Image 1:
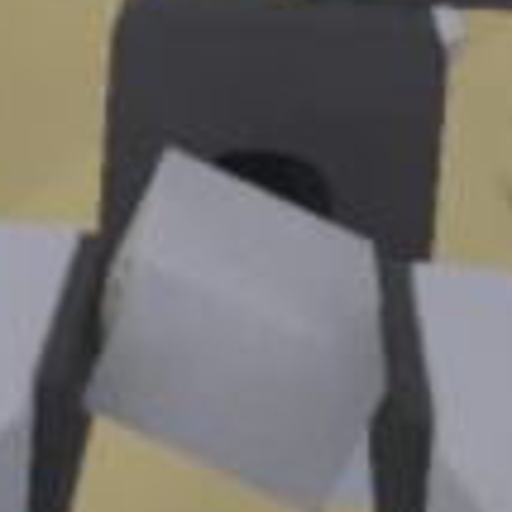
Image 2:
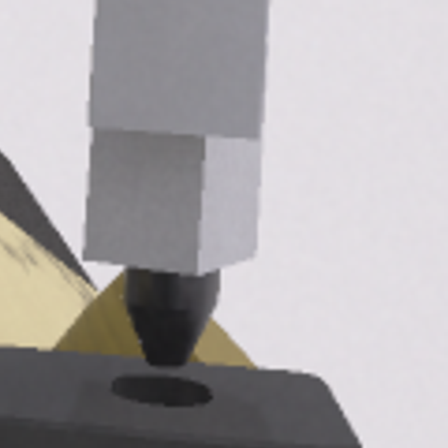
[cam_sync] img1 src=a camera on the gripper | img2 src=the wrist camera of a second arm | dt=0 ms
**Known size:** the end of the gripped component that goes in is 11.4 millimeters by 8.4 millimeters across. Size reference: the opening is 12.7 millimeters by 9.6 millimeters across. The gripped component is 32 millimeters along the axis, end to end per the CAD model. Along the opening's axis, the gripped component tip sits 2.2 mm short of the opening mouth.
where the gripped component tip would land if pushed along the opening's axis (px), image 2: (165, 386)
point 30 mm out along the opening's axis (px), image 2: (181, 77)
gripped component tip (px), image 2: (166, 363)
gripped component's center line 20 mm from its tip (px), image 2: (179, 156)
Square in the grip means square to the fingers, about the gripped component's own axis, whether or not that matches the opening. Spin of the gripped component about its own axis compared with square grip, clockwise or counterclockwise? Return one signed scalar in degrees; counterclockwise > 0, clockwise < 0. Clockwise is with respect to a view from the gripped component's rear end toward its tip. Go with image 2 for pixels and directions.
-21
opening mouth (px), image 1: (262, 203)
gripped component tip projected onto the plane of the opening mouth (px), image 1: (244, 197)
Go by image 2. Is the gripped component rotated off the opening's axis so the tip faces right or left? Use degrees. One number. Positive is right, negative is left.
0
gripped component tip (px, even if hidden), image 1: (244, 207)
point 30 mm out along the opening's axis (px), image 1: (257, 367)
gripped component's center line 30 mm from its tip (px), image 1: (234, 375)
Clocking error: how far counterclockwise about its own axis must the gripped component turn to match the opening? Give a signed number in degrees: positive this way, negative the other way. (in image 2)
21
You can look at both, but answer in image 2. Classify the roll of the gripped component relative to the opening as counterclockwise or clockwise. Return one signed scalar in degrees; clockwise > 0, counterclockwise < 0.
21
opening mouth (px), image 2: (161, 389)
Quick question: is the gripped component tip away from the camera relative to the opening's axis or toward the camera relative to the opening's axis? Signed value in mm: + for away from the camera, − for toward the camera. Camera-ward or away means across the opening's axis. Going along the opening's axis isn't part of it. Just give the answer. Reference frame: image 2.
1.6
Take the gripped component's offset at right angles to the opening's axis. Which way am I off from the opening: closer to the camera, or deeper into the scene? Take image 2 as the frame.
Deeper into the scene.
